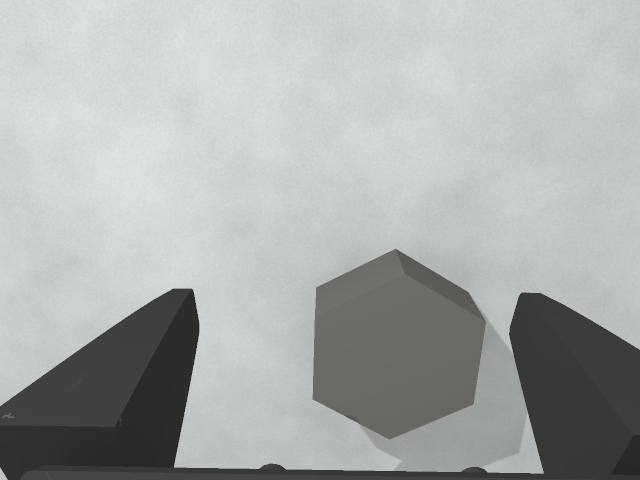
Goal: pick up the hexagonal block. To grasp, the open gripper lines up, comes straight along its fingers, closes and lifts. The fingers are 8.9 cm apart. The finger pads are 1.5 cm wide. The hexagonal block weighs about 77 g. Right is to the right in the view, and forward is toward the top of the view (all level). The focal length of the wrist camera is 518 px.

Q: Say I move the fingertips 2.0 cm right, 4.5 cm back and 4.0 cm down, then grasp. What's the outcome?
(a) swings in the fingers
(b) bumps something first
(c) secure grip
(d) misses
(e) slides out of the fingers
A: c

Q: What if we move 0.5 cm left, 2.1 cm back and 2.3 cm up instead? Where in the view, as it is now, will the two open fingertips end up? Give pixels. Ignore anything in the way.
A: (161, 425) and (515, 431)
